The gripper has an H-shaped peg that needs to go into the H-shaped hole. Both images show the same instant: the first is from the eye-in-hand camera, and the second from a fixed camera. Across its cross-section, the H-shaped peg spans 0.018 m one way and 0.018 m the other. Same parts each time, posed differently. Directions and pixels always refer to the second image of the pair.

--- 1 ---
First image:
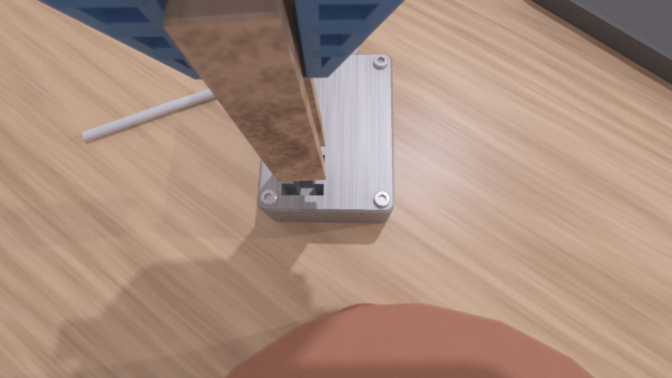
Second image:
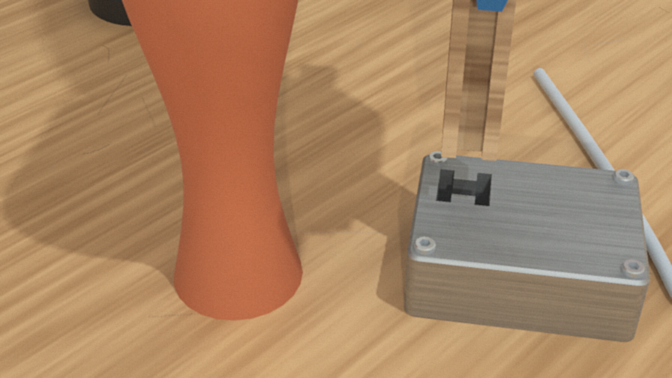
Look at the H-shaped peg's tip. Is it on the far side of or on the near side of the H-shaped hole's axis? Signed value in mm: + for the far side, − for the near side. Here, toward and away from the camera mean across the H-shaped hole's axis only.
-2.3

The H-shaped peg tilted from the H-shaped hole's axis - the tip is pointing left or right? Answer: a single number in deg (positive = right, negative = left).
0

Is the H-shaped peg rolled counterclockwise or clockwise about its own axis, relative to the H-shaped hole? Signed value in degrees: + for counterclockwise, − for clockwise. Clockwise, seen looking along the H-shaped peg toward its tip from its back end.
+3

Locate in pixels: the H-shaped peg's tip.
(468, 144)

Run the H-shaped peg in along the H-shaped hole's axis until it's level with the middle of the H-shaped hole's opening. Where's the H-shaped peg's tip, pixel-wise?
(464, 191)

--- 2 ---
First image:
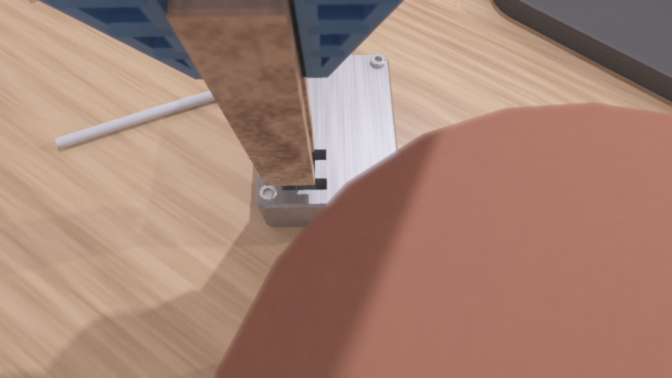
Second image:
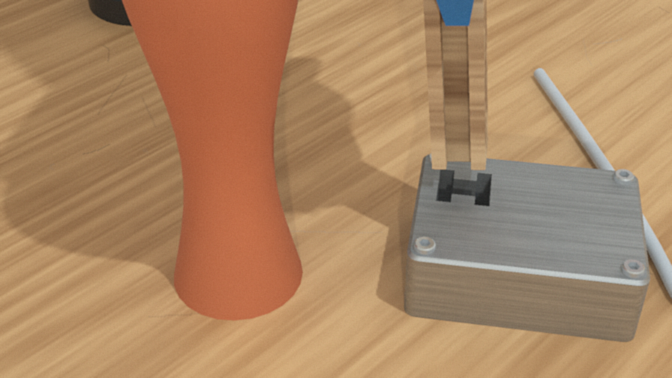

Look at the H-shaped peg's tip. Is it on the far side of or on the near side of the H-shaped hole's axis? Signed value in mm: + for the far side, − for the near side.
+4.4

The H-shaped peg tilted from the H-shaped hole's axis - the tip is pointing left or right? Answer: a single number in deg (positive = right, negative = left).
+6

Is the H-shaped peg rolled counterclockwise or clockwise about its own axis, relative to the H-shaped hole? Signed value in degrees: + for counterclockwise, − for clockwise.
0

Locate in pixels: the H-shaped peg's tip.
(460, 156)

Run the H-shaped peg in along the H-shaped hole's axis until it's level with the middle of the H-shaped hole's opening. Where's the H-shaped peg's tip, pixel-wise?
(458, 178)

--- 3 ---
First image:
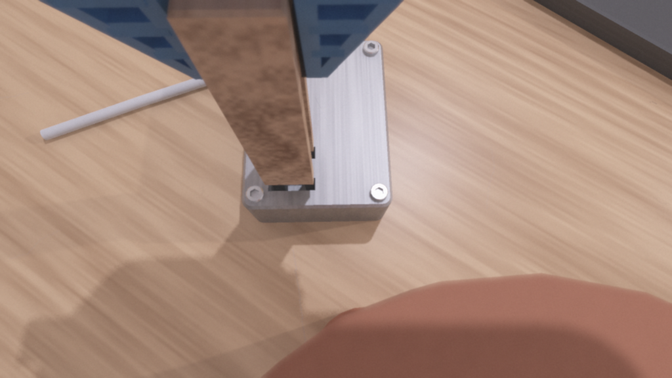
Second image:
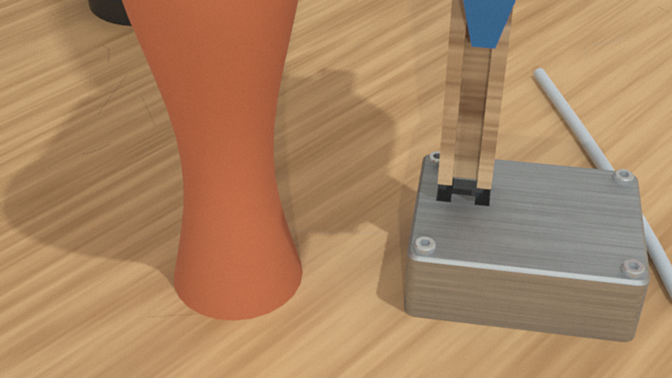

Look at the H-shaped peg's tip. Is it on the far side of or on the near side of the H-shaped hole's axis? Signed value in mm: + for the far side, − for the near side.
+0.1

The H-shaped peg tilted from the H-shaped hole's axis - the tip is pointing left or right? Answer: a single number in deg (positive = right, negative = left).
0

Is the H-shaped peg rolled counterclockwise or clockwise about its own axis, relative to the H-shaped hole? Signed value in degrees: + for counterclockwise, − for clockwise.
0

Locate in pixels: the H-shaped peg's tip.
(465, 172)

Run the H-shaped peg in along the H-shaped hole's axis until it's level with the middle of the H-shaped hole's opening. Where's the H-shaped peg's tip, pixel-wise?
(464, 187)
